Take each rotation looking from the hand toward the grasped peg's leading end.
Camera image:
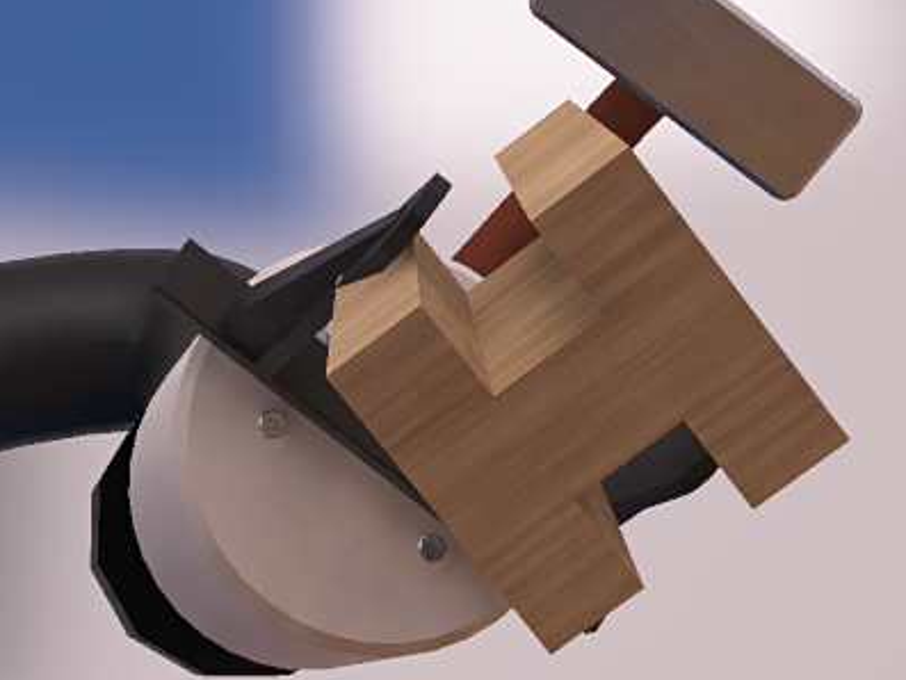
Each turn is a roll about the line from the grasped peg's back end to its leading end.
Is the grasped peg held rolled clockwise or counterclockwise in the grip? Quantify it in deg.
14° counterclockwise
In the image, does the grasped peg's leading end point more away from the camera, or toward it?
toward
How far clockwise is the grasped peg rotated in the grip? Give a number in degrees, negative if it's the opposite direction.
-14
